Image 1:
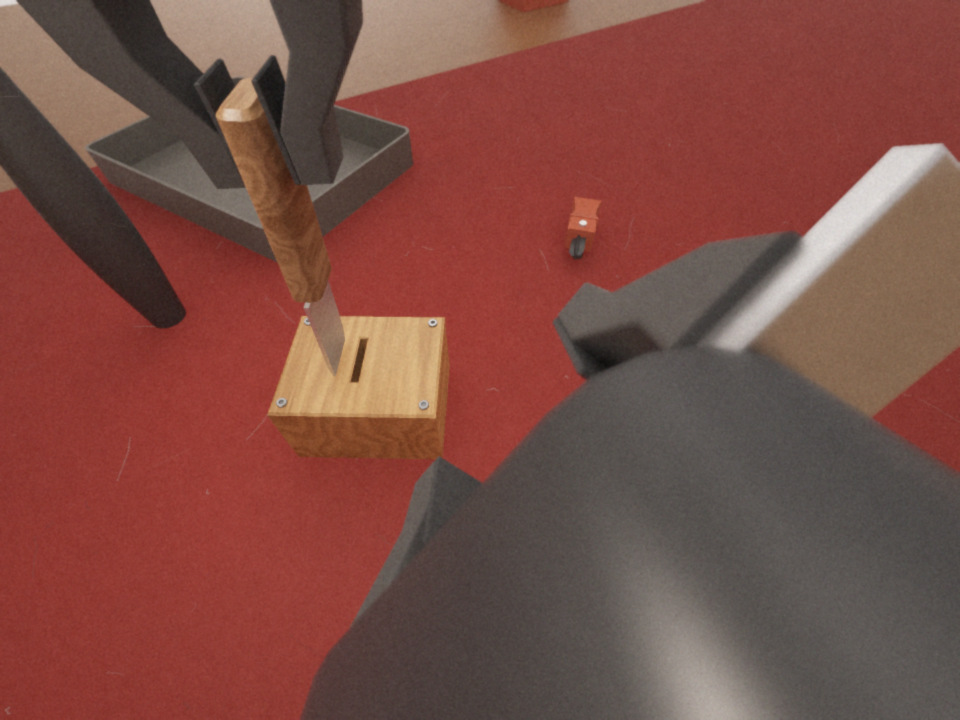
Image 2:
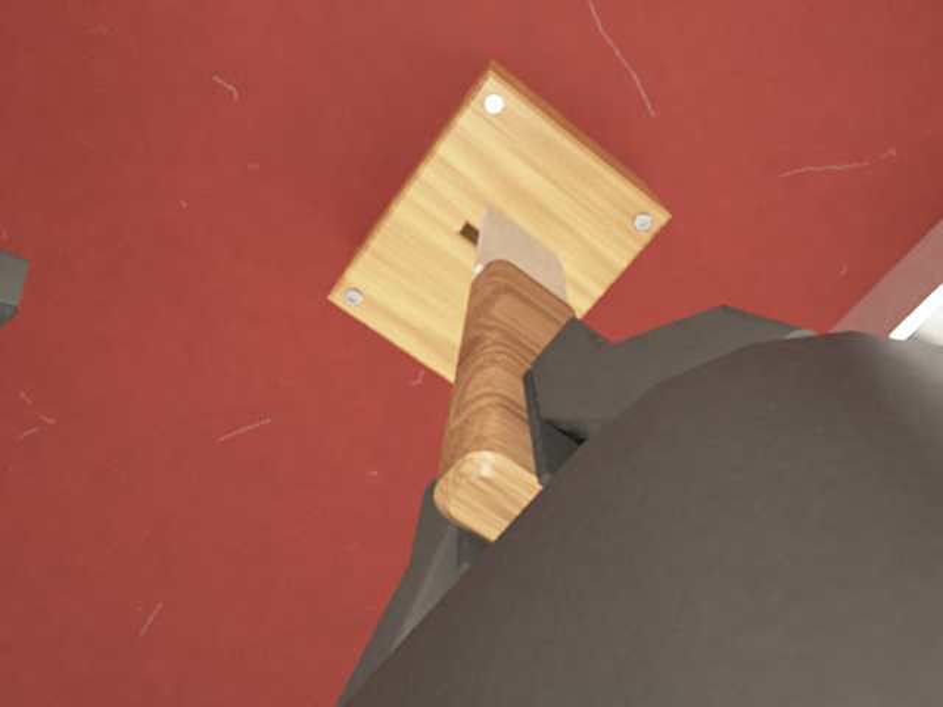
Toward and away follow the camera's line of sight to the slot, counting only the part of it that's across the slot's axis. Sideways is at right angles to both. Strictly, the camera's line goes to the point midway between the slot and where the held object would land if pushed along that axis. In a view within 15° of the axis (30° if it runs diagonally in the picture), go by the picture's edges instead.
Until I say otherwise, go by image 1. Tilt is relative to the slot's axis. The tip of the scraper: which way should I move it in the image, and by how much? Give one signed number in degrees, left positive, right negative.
-2°
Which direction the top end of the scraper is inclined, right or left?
It is inclined to the right.
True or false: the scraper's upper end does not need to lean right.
true
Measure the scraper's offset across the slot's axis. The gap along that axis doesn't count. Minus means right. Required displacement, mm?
-8.1 mm
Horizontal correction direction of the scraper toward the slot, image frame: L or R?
R
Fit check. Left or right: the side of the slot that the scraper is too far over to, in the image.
Left
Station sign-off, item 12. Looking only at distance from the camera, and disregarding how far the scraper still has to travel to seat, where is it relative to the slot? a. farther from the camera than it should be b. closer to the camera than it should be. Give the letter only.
a
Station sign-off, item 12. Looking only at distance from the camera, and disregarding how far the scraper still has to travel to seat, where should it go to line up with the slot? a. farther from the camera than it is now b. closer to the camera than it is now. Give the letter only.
b
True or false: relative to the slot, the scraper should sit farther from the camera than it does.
False
